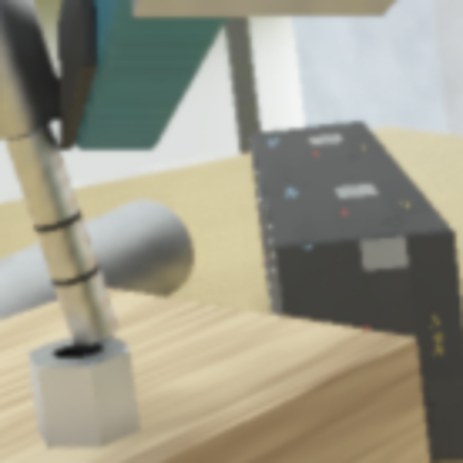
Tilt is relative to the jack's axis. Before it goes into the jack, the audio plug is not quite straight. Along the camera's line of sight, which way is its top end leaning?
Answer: Toward the camera
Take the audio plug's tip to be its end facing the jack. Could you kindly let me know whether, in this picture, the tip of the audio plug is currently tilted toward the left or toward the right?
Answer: The tip is tilted toward the right.
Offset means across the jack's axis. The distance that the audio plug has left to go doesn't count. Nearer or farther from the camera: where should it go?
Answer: nearer
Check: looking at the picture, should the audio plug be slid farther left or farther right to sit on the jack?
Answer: Farther left
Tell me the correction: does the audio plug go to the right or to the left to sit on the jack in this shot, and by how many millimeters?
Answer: To the left, 2.7 millimeters
